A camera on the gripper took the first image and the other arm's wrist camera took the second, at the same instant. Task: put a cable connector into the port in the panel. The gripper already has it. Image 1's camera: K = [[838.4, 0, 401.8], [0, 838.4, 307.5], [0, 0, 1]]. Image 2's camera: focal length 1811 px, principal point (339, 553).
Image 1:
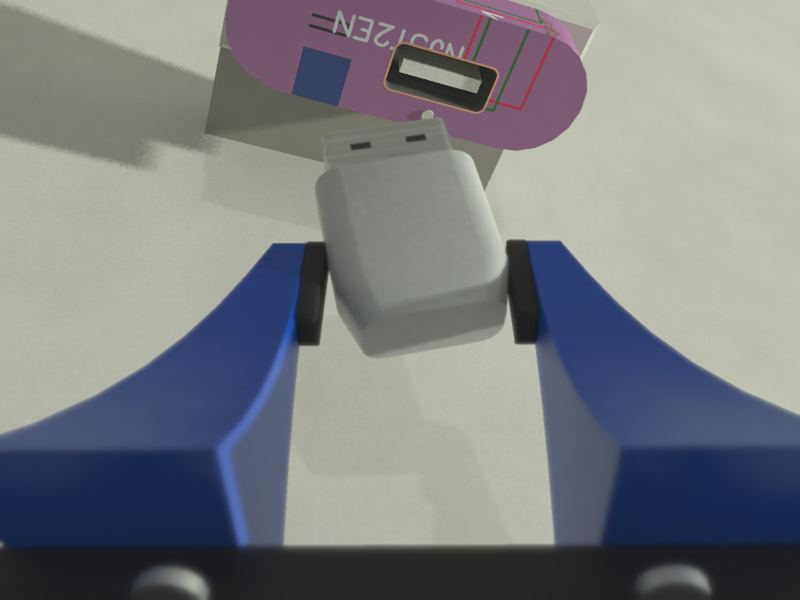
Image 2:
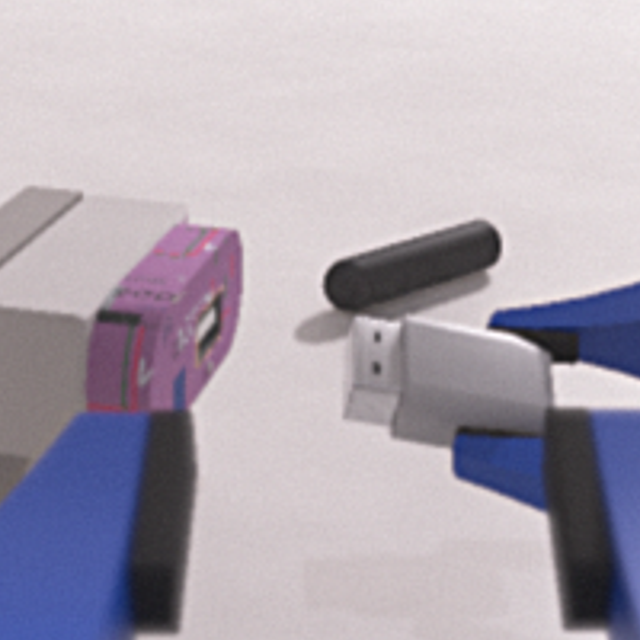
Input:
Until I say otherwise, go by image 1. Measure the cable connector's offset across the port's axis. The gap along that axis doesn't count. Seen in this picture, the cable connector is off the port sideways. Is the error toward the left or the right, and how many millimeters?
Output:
Toward the left, 9.4 mm
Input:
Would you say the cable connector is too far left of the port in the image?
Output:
Yes
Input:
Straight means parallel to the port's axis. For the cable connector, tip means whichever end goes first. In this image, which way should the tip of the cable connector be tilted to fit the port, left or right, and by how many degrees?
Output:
Right, 8.3 degrees
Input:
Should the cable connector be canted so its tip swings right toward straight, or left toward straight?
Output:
Right
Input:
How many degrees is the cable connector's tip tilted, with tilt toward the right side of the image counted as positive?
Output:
-8.3°
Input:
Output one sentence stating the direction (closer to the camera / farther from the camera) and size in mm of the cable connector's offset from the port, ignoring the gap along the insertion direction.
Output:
The cable connector is 3.9 mm closer to the camera.
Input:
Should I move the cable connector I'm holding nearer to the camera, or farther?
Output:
I should move it farther.
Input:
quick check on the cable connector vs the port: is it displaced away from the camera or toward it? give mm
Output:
toward the camera, 3.9 mm
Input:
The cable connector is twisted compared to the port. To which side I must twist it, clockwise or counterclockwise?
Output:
Clockwise
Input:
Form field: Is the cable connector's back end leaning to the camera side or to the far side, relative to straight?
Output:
The back end leans 13.9° to the far side.
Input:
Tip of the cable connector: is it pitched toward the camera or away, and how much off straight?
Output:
Toward, 13.9°
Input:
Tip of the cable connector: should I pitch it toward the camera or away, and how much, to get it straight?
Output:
Away, 13.9°
